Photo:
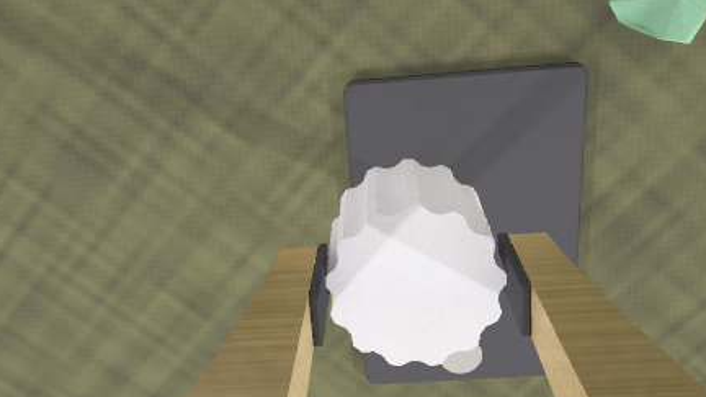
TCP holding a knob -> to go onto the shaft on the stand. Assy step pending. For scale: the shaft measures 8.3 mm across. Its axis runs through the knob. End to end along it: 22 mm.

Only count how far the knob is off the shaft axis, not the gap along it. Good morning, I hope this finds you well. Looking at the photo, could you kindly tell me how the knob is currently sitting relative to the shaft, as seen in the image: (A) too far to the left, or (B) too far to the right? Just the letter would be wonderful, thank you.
A
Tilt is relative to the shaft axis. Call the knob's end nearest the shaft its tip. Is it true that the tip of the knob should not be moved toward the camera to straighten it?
No
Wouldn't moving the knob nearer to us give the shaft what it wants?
No
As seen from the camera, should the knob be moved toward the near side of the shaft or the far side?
far
